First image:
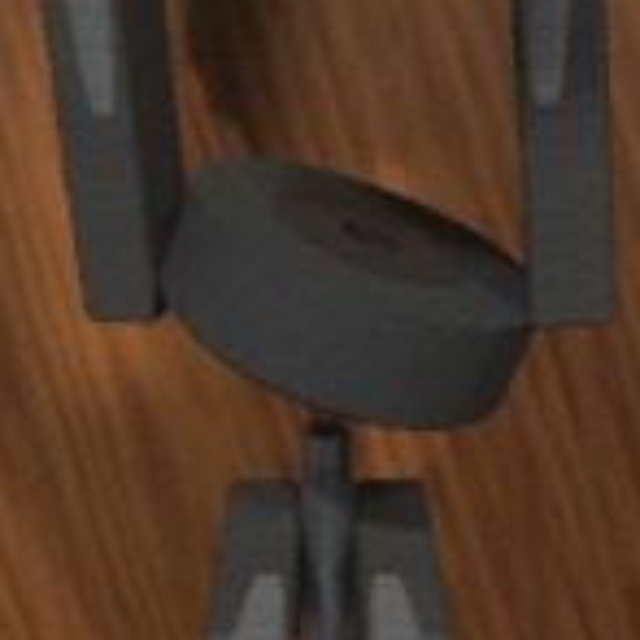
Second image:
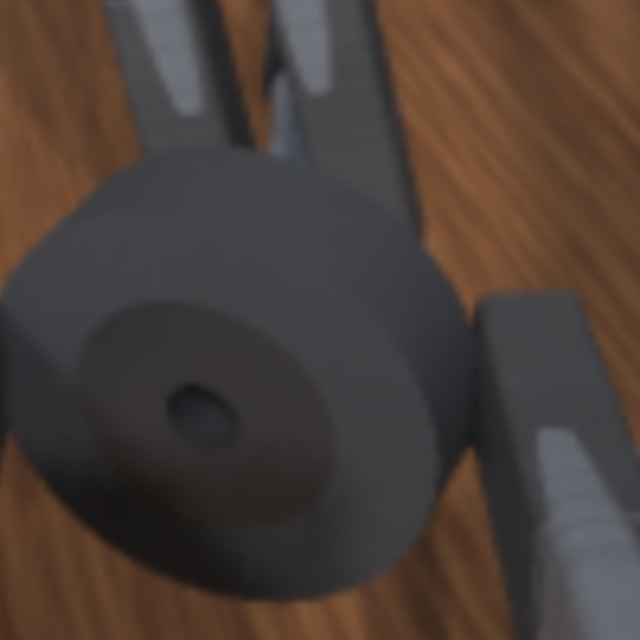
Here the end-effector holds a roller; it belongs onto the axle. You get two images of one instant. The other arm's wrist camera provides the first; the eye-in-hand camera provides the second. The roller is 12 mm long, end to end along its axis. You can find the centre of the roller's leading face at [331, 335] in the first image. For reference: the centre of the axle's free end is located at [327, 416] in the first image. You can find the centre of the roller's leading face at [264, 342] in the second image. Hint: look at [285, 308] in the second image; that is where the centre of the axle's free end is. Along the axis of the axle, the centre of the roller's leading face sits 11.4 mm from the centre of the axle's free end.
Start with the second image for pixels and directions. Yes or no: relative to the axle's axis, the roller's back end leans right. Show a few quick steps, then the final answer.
Leading end at [264, 342]
10 mm back along its center line: [215, 403]
If it were straight, that would be at [258, 410]
The difference has a component of 43.5 px left
At about 12.39 px/mm, that's 43.5 / 12.39 = 3.5 mm
Its back end leans asin(3.5 / 10) = 20° that way, so its leading end points right
Answer: no
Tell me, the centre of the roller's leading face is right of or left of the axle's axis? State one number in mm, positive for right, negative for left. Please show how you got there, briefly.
Leading end at [264, 342], axle at [285, 308]
Gap along the axis ≈ 11.4 mm
Pushed straight on, it lands at [270, 272]
Its miss has a component of 18.0 px left
Scale that way ≈ 11.02 px/mm
Offset = 18.0 / 11.02 = 1.6 mm
Answer: -1.6
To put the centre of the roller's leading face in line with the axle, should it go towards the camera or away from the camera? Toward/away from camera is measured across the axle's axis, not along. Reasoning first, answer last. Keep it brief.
The second image: leading end at [264, 342], axle at [285, 308]
The first image: leading end at [331, 335], axle at [327, 416]
Let g be the gap along the axis, d the offset away from the second image's camera, and s the offset to the right in the second image
s ≈ -1.6 mm
In the second image it looks 3.1 mm out along the axis: 0.56 g + 0.83 d + 0.01 s = 3.1
In the first image it looks 8.9 mm out along the axis: 0.92 g + 0.37 d + 0.1 s = 8.9
Solving: g = 11.4 mm, d = -4.0 mm
Answer: away
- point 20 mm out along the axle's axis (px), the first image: [327, 249]
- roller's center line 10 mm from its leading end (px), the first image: [364, 255]
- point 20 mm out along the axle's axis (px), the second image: [275, 438]
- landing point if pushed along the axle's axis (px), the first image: [331, 430]
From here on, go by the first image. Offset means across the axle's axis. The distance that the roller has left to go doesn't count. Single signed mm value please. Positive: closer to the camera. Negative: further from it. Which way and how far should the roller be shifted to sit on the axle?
-4.2
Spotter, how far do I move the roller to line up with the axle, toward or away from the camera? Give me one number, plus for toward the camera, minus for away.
-4.2 mm
